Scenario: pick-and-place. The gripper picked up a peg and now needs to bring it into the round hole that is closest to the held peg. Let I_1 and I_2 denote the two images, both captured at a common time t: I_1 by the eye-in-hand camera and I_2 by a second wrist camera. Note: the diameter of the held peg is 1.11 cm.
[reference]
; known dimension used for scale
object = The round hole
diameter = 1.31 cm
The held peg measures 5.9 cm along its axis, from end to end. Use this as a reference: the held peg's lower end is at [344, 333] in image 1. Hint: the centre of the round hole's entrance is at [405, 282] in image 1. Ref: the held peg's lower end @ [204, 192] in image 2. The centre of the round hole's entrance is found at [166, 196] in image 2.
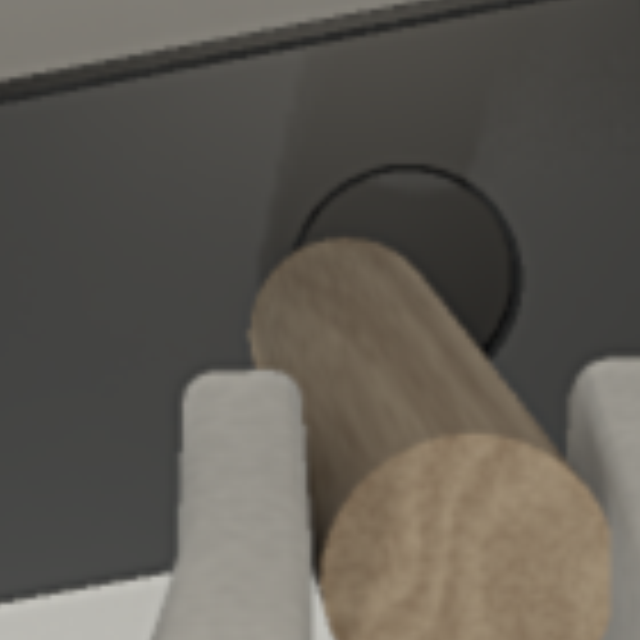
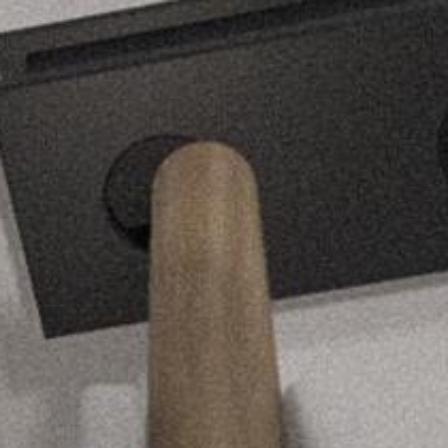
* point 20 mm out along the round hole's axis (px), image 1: [426, 337]
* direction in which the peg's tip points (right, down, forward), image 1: [-0.05, -0.25, 0.97]
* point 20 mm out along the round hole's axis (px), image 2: [175, 280]
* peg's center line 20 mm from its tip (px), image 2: [208, 280]
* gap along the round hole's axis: 4.3 mm
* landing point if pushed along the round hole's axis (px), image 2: [201, 176]
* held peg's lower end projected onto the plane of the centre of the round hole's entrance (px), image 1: [342, 321]
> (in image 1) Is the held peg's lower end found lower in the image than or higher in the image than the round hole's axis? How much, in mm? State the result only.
2.3 mm lower
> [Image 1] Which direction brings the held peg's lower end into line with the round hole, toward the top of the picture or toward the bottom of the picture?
up
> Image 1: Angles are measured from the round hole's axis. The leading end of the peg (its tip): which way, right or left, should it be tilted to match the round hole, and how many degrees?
Right, 2°
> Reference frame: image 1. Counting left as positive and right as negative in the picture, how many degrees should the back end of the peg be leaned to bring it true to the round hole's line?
2°
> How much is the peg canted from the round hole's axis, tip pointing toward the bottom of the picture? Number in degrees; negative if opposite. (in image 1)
0
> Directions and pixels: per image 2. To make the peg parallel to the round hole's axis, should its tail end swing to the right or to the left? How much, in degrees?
3° right
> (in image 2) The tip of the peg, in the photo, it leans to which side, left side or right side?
right
